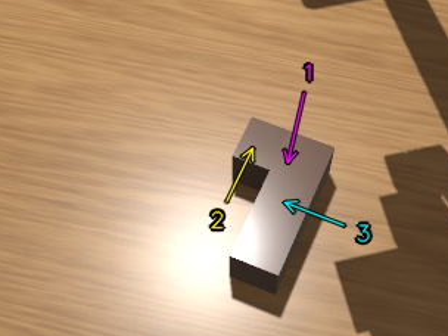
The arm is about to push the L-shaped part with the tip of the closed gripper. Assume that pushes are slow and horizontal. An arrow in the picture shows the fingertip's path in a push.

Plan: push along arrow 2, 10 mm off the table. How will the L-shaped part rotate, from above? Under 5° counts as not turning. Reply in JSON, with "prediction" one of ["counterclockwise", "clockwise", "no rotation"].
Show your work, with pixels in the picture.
The push goes from [226, 201] to [252, 148].
In the picture, it goes mostly up.
The center of mass is at [277, 199].
The push's line passes left of the center of mass.
Pushing up, left of the center of mass, turns it clockwise.
Answer: {"prediction": "clockwise"}
